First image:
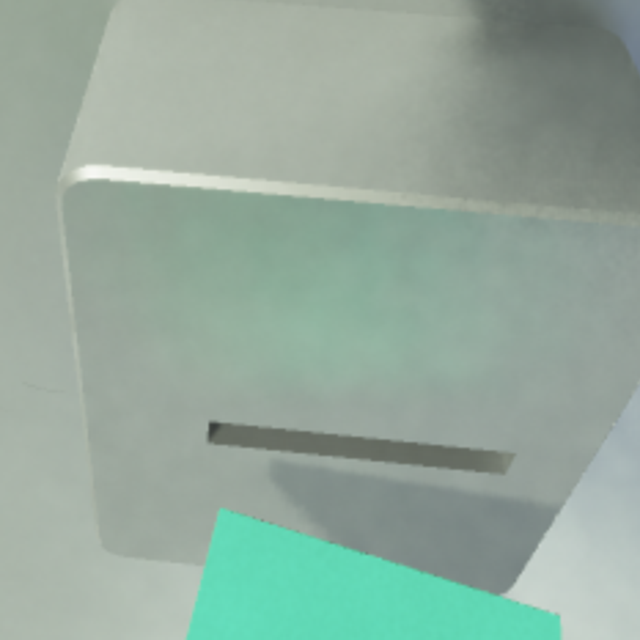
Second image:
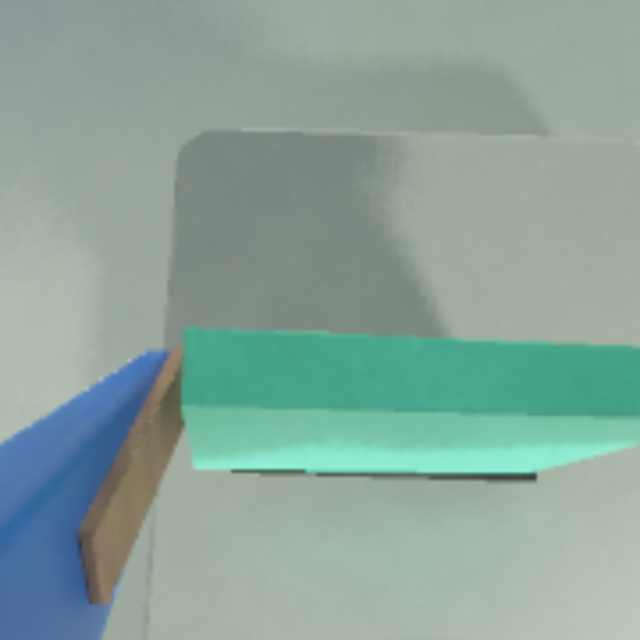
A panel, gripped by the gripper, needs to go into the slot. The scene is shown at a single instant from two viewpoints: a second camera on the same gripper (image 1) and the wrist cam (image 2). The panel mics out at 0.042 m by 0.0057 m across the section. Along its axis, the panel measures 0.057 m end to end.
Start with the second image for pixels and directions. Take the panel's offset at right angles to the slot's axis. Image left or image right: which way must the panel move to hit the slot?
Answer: Image right
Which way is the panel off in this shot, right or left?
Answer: It's off to the left.
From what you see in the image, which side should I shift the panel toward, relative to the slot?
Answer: The right
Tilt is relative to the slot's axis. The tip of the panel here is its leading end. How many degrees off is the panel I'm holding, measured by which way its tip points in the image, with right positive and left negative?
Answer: -11°
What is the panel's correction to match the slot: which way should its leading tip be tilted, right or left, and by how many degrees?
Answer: Right, 11 degrees
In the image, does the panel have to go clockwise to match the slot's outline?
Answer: Yes.
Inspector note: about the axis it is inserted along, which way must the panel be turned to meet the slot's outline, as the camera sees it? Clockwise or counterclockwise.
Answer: clockwise
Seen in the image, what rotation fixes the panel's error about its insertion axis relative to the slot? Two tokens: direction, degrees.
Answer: clockwise 2
